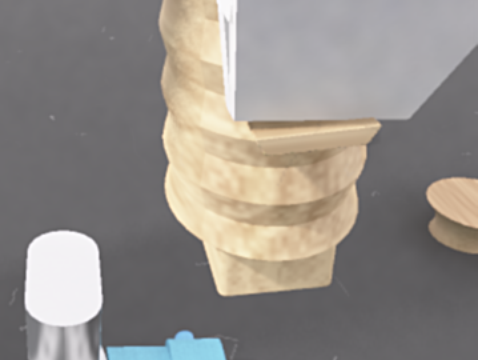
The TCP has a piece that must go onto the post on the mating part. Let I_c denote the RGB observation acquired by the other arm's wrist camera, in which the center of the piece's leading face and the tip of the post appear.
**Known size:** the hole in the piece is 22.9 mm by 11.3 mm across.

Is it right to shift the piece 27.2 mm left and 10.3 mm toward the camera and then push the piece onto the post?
No. Swing the piece's tail end 7° right, pivoting on its leading end. Then make that move, and push it straight on.
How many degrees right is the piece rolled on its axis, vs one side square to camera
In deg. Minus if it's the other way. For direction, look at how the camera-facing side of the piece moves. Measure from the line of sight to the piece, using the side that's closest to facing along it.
14
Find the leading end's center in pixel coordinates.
x=253, y=237
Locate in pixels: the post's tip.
x=63, y=274
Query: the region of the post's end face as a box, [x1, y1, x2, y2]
[25, 231, 101, 325]
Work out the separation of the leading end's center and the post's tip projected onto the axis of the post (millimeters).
2.4 mm
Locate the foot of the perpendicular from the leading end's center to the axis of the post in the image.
x=63, y=261
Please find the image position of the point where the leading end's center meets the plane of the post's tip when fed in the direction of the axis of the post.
x=250, y=250
